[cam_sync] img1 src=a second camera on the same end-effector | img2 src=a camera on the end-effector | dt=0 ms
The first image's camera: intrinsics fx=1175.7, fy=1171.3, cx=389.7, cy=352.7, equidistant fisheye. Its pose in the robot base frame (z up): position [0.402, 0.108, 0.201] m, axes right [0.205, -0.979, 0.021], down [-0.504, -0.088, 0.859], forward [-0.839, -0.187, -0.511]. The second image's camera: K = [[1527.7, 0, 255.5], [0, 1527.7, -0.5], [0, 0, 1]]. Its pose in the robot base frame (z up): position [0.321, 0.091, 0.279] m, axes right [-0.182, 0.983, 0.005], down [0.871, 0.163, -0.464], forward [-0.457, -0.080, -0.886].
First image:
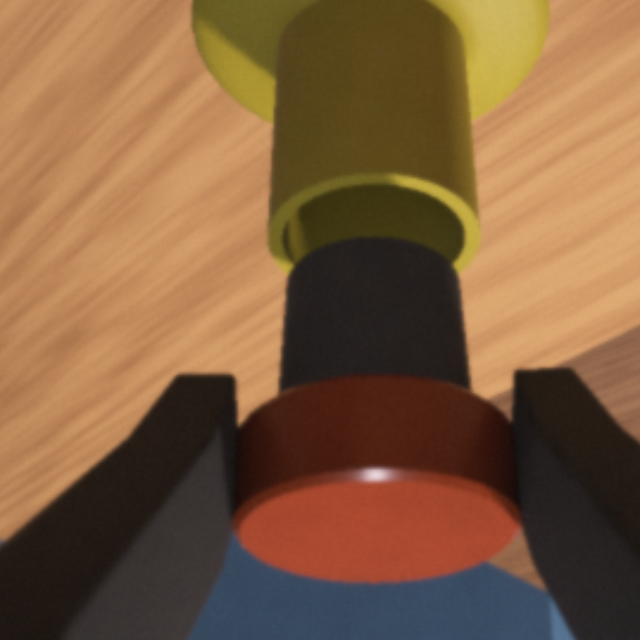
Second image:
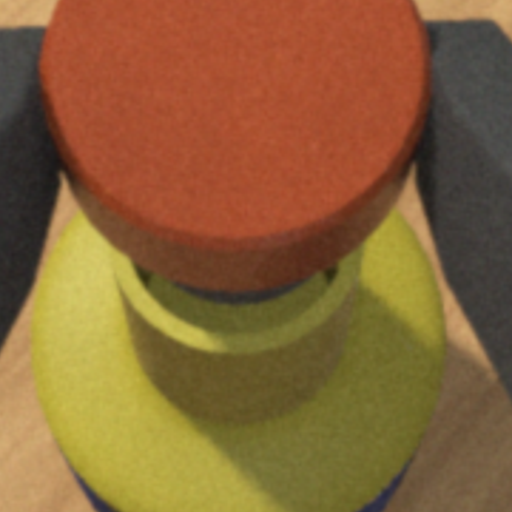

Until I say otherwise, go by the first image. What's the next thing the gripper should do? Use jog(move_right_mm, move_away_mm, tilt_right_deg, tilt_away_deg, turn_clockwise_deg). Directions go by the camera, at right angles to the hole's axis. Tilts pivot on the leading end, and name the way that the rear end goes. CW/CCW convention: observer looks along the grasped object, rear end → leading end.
jog(0.2, 0.0, 0, 0, 0)
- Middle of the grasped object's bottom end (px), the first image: [373, 287]
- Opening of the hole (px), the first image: [373, 241]
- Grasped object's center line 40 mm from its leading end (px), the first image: [377, 533]
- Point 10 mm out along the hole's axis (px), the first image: [374, 294]
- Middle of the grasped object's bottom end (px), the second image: [238, 200]
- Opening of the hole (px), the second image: [236, 224]
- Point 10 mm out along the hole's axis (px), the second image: [236, 197]
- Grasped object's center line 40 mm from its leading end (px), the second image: [236, 61]
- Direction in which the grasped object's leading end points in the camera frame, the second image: [0.00, 0.46, 0.89]
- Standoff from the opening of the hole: 8.8 mm
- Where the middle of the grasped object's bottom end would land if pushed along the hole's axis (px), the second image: [238, 224]
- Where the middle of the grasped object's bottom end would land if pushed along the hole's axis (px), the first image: [372, 241]
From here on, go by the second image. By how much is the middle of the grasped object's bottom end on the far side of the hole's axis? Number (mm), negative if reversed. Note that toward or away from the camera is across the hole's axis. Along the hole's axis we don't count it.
0.0
